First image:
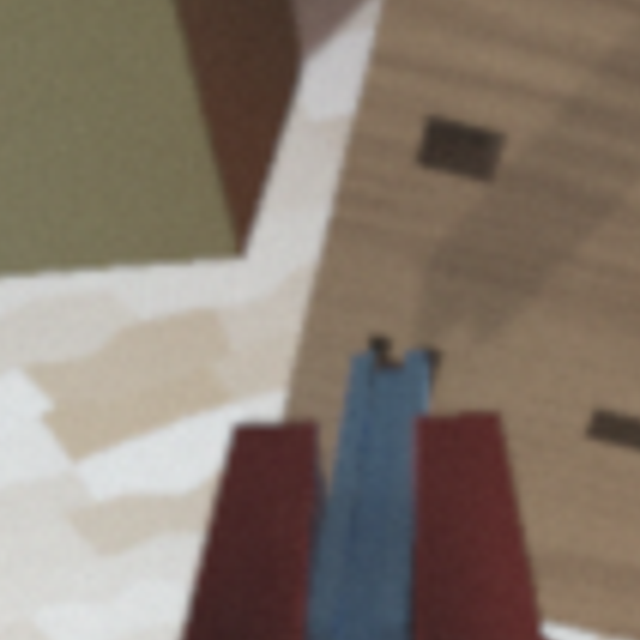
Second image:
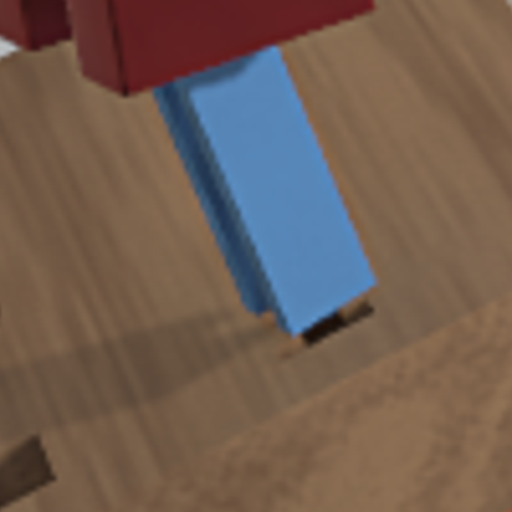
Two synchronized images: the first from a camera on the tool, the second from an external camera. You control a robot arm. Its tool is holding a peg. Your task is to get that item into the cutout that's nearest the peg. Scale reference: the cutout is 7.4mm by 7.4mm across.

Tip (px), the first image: (391, 384)
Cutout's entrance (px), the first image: (398, 375)
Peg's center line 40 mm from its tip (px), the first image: (363, 625)
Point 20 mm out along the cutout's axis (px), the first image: (390, 466)
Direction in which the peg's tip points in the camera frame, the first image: [0.04, -0.53, 0.85]
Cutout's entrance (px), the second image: (316, 315)
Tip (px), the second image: (310, 296)
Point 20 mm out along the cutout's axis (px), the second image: (199, 87)
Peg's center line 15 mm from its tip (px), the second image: (235, 119)
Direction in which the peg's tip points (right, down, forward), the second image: [0.30, 0.85, 0.42]
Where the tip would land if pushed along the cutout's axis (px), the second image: (321, 317)
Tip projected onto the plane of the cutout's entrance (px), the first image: (392, 376)
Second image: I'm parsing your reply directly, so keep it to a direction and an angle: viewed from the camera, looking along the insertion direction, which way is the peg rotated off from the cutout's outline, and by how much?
counterclockwise 17°
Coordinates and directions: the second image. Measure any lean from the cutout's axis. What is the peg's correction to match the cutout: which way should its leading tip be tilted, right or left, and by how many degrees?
Right, 4 degrees
